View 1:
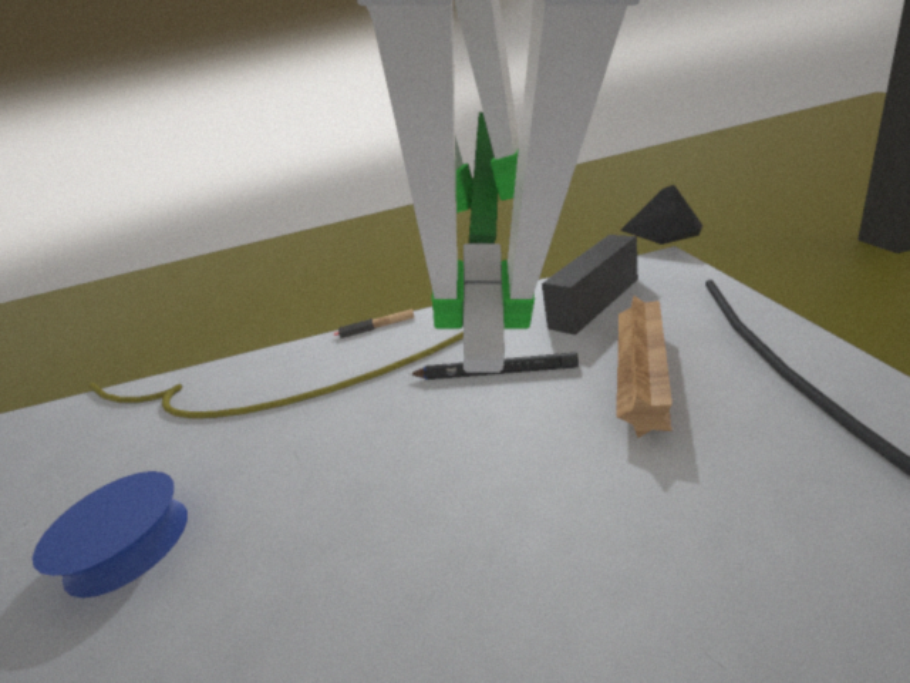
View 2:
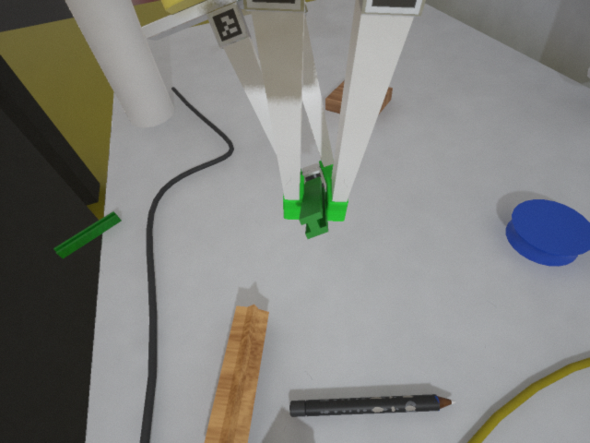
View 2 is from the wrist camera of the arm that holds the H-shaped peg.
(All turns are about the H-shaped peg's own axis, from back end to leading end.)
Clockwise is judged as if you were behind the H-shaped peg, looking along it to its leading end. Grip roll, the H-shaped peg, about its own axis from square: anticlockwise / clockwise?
anticlockwise
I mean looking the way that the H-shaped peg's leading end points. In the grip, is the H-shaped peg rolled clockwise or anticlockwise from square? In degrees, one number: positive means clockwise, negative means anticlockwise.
-24.9
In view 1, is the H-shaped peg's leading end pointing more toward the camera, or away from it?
toward
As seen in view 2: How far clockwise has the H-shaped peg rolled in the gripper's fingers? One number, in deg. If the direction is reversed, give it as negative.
-24.9
